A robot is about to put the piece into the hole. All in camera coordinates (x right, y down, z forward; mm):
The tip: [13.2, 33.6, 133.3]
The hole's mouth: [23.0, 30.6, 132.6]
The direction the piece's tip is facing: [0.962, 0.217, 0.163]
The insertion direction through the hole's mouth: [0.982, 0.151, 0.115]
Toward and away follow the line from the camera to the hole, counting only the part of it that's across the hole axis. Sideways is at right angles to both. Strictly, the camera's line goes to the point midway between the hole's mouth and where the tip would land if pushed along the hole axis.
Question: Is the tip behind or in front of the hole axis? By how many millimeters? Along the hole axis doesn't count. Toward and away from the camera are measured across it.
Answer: Behind, 2.7 mm

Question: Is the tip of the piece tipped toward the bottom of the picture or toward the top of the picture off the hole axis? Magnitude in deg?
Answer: Down, 3°

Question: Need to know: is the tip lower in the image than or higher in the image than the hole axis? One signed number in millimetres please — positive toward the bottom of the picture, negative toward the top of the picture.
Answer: 4.0

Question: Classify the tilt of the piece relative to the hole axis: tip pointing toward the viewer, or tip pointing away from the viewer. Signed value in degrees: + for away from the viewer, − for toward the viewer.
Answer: 4
